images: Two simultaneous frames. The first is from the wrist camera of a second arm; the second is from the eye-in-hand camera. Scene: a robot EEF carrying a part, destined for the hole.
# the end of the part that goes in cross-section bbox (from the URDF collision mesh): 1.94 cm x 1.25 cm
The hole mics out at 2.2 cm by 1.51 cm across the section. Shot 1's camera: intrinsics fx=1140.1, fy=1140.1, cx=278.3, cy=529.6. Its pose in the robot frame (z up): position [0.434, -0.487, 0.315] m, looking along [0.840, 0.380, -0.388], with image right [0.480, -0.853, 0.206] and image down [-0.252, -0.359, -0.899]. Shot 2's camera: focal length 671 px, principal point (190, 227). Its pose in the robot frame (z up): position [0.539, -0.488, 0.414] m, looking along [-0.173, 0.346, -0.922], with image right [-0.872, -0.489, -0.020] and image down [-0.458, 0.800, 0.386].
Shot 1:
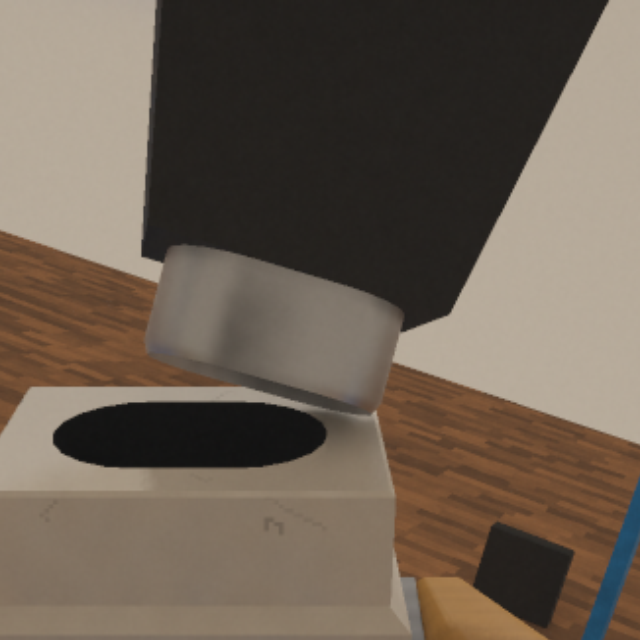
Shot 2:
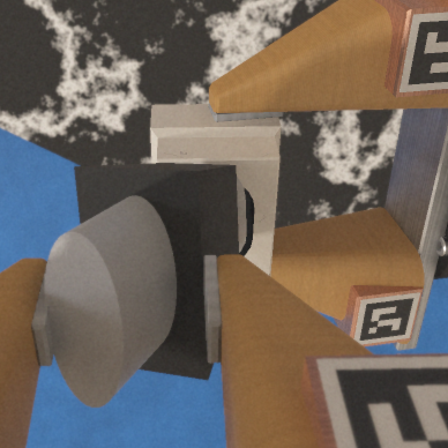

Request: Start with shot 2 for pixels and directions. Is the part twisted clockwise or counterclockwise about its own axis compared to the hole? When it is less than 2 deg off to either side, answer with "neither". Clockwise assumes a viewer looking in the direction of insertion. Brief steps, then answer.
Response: Across its tip, its midline runs from (215, 167) to (219, 255)
Matched to the hole, that would run from (219, 167) to (214, 255)
So it's rolled about 6° counterclockwise
Answer: counterclockwise

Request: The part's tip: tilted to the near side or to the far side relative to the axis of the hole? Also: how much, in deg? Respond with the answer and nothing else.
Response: 18 deg to the far side

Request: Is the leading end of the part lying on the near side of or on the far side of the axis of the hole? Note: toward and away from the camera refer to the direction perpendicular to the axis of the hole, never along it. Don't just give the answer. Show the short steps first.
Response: Shot 2: tip at (217, 212), hole at (217, 224)
Shot 1: tip at (260, 385), hole at (190, 432)
Let g be the gap along the axis, d the offset away from shot 2's camera, and s the offset to the right in shot 2
s ≈ 0.2 mm
In shot 2 it looks -2.4 mm out along the axis: 0.57 g + 0.82 d = -2.4
In shot 1 it looks 3.6 mm out along the axis: 0.94 g - 0.01 d - 0.35 s = 3.6
Solving: g = 3.8 mm, d = -5.6 mm
Answer: near side

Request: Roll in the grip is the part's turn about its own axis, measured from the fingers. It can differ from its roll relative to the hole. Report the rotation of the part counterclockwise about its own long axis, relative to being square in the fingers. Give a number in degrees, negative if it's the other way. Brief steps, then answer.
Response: Across its tip, its midline runs from (215, 167) to (219, 255)
Square in the fingers, that would run from (217, 167) to (217, 255)
So it's rolled about 3° counterclockwise
Answer: 3

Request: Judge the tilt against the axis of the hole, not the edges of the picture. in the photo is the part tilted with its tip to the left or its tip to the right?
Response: right

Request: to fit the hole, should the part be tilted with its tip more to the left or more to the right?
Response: left
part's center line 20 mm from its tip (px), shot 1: (324, 138)
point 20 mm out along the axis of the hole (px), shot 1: (181, 175)
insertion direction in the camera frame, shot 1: [0.00, 0.90, 0.43]
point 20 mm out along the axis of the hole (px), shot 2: (223, 286)
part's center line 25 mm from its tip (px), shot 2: (166, 254)
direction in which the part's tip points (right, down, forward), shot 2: [0.37, -0.30, 0.88]
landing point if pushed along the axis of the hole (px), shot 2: (216, 201)
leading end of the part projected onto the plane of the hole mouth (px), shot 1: (260, 431)

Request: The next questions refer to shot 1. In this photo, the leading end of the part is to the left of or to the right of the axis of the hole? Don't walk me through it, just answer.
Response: right

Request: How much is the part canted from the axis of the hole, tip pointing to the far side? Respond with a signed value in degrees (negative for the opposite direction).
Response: -23
